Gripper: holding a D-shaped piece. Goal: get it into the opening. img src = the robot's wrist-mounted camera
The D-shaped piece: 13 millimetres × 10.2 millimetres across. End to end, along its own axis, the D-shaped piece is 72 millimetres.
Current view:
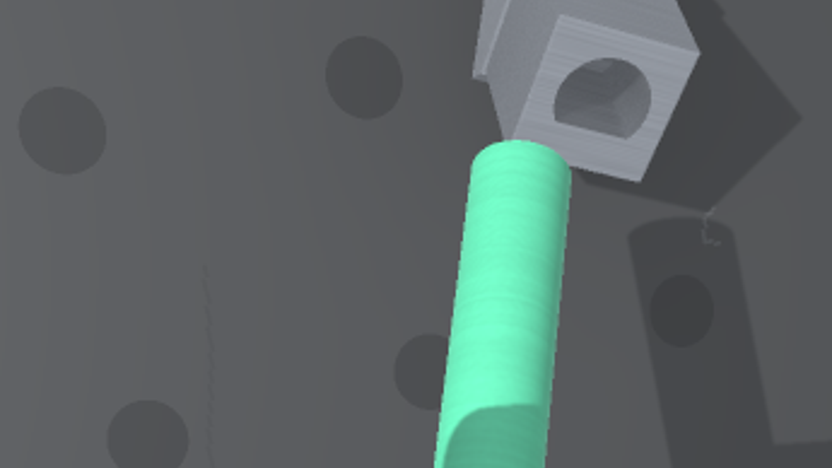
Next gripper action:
Swing the D-shaped piece's tail end 18° right and 14° toward the camera, pivoting on its leading end. Turn it 2° clockwise, as seen from its tail end. Shift the D-shaped piece 13 mm right and 8 mm away from the camera. Then push it straight in.
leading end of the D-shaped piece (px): (521, 174)
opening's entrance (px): (602, 104)
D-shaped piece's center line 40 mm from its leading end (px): (491, 446)
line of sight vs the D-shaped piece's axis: 51°
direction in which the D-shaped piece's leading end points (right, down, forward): [0.09, -0.92, 0.38]

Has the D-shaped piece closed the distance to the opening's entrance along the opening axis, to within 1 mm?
no
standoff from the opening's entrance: 21 mm
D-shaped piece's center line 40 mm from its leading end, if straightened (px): (577, 375)
